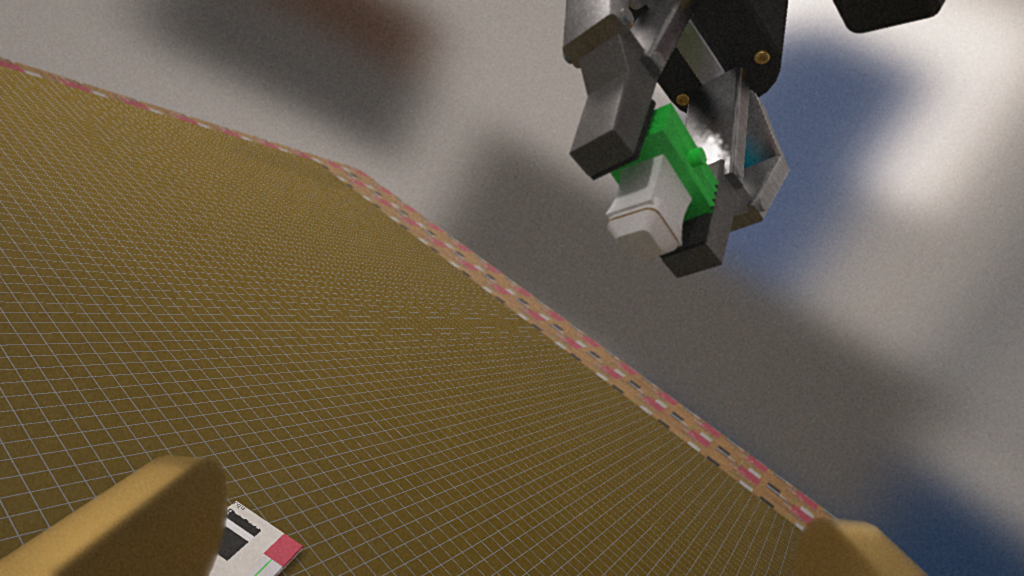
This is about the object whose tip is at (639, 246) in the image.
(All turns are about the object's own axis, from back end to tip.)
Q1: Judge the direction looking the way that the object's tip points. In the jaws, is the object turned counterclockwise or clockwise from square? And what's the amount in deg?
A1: Counterclockwise, 5°

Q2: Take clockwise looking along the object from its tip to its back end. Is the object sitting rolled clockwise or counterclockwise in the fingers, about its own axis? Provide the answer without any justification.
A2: Clockwise
